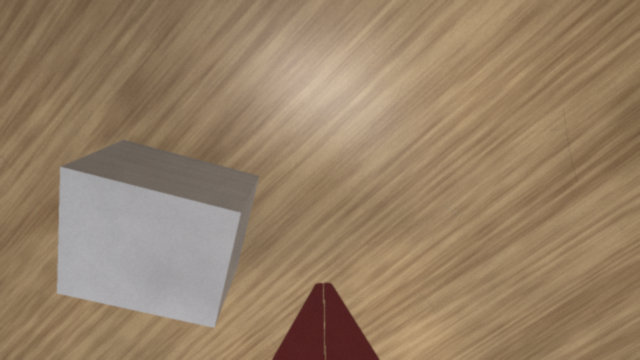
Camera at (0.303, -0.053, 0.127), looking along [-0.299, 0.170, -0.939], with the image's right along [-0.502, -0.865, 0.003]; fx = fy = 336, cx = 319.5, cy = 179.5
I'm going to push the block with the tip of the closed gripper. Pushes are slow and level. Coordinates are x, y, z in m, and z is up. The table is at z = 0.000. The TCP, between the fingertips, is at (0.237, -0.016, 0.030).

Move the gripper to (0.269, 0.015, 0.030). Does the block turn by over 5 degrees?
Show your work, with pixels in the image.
The push goes from (323, 286) to (196, 257).
In the image, it goes mostly left.
The center of mass is at (167, 229). Projected to the push's height, it's at (151, 247).
The push's line passes through the center of mass.
Pushing left, through the center of mass, slides it with almost no turn.
Answer: No.
